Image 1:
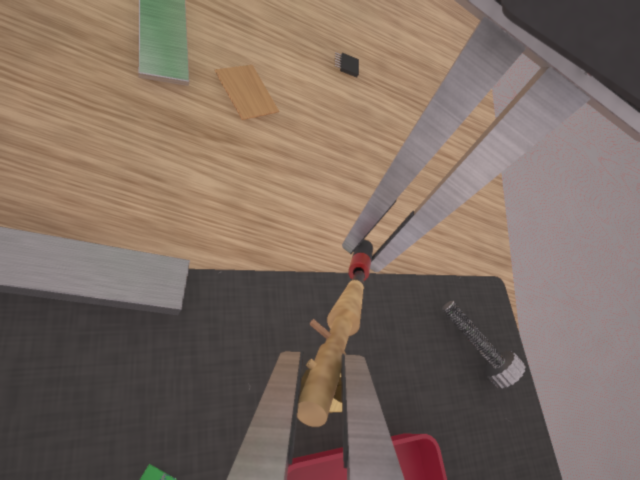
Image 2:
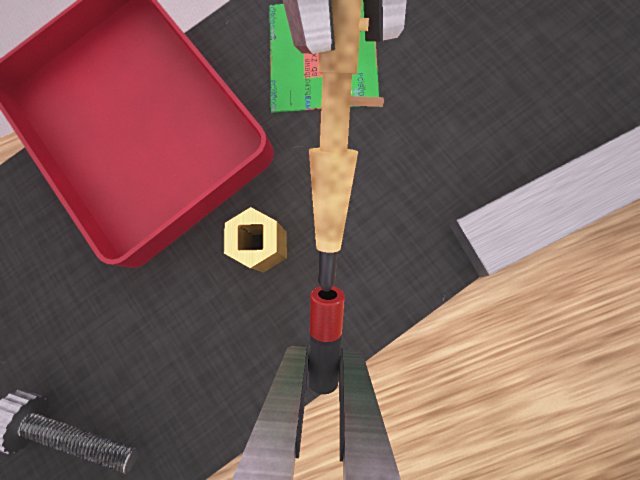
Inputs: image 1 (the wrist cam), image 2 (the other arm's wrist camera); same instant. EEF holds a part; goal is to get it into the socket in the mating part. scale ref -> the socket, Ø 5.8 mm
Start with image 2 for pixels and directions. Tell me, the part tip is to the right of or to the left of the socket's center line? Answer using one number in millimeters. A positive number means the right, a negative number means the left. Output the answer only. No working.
-0.5
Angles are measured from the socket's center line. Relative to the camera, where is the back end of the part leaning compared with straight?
Away from the camera
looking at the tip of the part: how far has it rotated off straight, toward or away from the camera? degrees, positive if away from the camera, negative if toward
-8°
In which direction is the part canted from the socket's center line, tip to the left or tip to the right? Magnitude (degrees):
0 degrees
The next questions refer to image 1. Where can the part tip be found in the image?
(360, 273)
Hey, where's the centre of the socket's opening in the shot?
(358, 272)
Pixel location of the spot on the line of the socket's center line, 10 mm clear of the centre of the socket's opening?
(356, 280)
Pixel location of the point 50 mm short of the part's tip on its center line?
(337, 337)
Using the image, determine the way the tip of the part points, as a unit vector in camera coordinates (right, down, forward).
[0.27, -0.39, 0.88]
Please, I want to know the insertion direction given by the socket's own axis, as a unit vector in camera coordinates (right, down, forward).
[0.19, -0.29, 0.94]
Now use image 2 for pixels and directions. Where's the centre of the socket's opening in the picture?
(327, 294)
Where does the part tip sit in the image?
(326, 289)
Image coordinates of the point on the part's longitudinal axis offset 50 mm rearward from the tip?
(335, 112)
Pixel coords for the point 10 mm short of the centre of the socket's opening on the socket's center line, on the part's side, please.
(329, 265)
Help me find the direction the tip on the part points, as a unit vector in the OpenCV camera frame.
[-0.04, 0.95, 0.32]
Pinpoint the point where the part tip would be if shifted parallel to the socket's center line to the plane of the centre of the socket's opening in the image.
(325, 296)
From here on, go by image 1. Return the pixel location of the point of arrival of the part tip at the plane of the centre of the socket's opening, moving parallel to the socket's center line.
(361, 271)
